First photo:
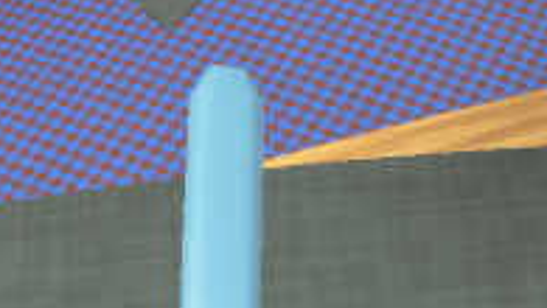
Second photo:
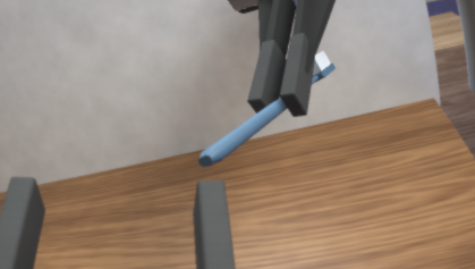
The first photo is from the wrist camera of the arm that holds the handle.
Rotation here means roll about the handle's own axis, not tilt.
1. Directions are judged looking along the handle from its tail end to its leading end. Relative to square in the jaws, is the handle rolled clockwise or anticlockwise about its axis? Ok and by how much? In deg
clockwise, 18°
